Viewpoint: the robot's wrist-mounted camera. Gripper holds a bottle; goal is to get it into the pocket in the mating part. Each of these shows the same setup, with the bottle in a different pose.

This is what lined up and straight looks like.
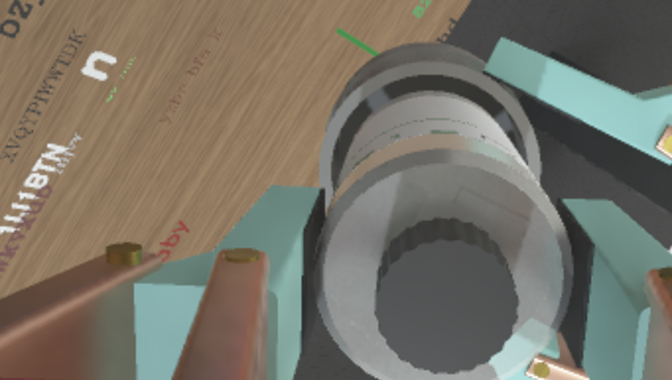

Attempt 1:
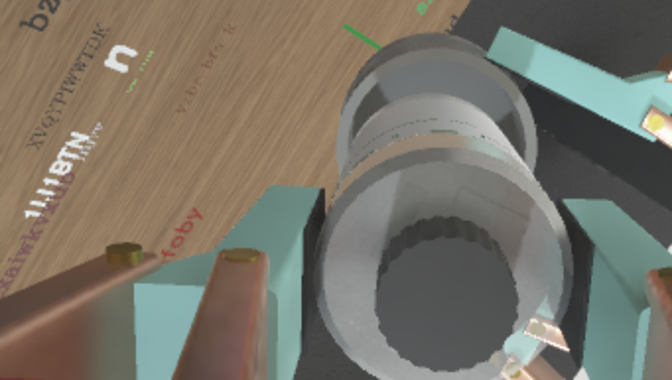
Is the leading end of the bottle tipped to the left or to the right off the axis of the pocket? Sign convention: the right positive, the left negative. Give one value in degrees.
0
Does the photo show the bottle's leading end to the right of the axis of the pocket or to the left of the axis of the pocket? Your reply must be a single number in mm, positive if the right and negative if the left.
-2.7
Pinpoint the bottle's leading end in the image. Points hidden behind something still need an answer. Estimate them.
(429, 175)
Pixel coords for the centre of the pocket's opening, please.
(436, 149)

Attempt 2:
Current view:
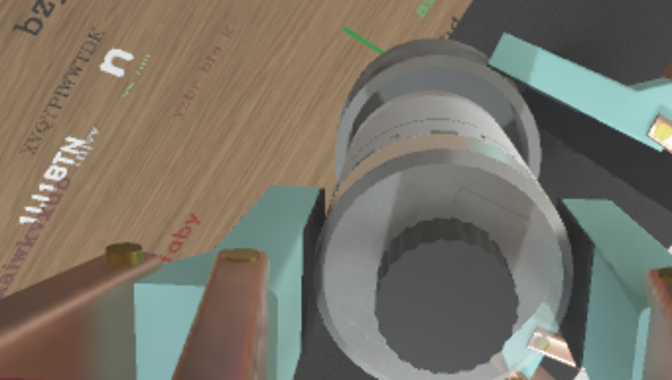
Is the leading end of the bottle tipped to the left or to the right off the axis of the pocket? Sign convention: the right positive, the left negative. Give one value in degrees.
0
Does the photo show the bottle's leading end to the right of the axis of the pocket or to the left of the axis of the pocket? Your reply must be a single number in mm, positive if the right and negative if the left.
-2.7
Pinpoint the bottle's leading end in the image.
(429, 173)
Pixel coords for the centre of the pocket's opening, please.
(437, 159)

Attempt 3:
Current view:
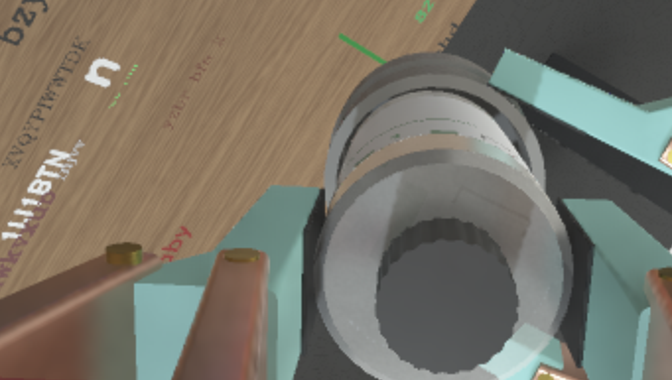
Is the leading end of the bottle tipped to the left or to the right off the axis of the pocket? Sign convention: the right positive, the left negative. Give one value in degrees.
0
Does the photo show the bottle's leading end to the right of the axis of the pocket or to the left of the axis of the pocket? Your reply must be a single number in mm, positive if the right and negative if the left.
-1.5
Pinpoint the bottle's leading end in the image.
(428, 173)
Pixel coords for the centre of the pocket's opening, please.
(434, 185)
